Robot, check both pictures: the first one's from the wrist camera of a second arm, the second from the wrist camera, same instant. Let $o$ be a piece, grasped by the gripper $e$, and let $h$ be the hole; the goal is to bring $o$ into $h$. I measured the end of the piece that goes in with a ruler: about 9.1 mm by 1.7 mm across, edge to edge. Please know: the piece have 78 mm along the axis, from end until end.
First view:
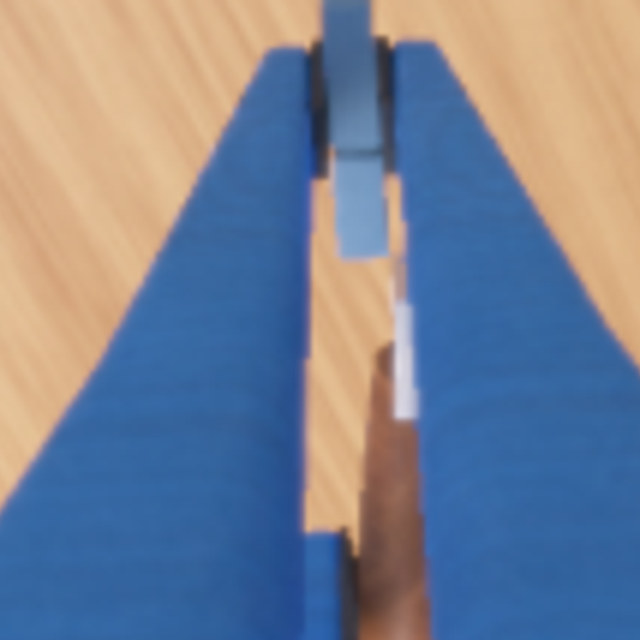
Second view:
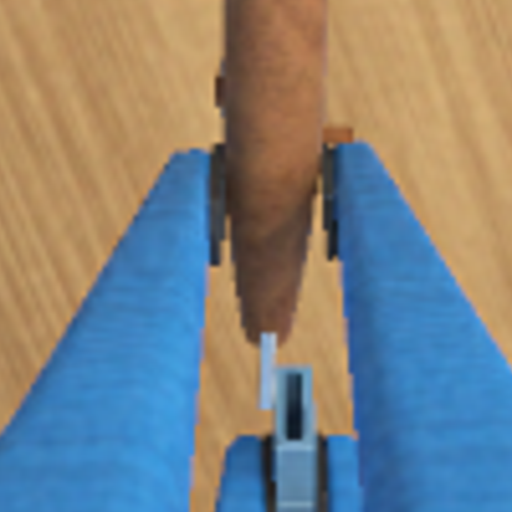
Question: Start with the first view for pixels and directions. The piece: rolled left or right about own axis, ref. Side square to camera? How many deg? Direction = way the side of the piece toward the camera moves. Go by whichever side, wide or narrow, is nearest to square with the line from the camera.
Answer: Hard to tell from this view: probably between 5° left and 24° right. A closer look or another angle would help.
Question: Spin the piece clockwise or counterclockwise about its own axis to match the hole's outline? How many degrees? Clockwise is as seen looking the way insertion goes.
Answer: 0°
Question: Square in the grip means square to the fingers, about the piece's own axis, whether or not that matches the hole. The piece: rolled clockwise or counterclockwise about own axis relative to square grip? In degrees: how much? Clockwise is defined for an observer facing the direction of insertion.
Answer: 0°
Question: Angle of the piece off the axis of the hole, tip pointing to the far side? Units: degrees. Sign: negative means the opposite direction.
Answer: -7
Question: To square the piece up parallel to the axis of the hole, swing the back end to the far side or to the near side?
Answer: Near side
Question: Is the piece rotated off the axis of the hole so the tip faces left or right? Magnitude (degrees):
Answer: 2° right
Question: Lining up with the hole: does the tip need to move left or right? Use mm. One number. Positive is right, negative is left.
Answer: -3.2
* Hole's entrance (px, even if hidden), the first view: [363, 235]
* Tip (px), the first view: [402, 277]
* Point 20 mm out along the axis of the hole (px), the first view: [379, 447]
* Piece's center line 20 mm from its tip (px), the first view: [408, 475]
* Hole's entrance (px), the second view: [293, 405]
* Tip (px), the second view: [265, 381]
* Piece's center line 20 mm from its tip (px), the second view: [269, 244]
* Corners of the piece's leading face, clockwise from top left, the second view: [257, 354], [271, 354], [273, 409], [258, 409]
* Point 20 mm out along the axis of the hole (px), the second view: [291, 285]
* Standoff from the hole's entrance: 4.1 mm
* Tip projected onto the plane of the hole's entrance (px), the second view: [265, 404]
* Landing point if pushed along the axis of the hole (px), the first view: [398, 233]
